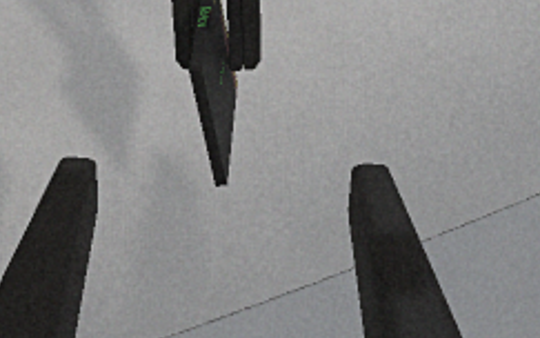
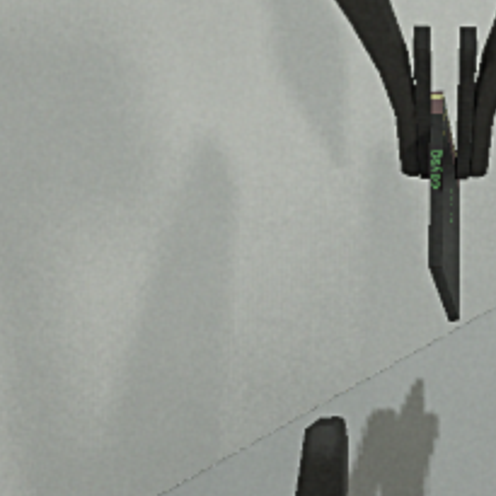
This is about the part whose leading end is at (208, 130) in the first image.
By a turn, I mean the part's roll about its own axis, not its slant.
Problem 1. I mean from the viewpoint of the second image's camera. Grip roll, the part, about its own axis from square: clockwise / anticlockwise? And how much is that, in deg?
8° anticlockwise
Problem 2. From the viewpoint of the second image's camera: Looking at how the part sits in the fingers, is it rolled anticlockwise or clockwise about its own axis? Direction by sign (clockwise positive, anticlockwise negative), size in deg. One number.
-8
